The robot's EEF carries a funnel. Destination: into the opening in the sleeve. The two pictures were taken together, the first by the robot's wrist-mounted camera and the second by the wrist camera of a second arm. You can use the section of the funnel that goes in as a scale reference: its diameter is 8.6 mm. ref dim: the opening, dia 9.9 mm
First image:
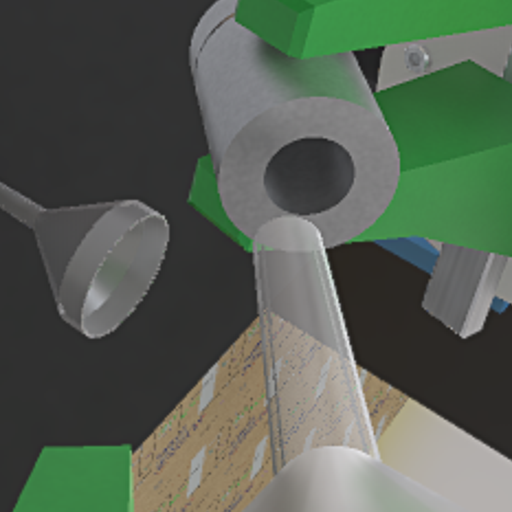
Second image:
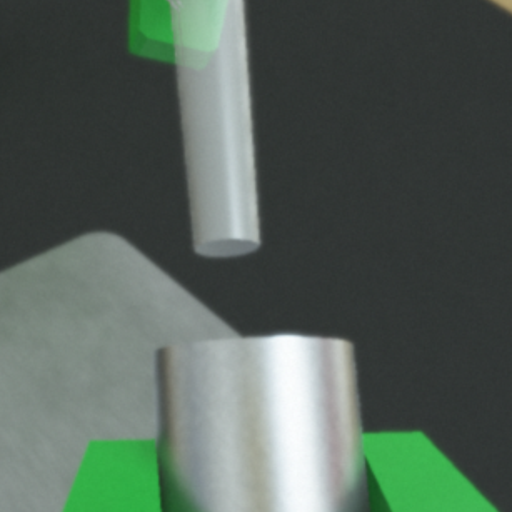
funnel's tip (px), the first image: (287, 244)
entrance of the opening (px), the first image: (309, 176)
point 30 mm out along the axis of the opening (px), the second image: (232, 70)

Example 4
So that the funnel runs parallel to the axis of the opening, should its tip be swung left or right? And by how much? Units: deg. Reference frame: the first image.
left, 3.8 deg

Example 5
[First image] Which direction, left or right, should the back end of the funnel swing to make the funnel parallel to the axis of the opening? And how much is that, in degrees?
right, 3.8 deg
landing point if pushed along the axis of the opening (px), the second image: (233, 354)
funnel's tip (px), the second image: (226, 248)
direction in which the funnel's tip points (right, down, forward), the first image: [0.00, -0.43, 0.90]
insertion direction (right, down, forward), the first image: [-0.07, -0.43, 0.90]
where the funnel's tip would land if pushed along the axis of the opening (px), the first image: (269, 182)
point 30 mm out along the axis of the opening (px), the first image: (376, 369)
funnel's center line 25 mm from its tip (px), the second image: (209, 41)
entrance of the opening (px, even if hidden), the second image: (251, 349)
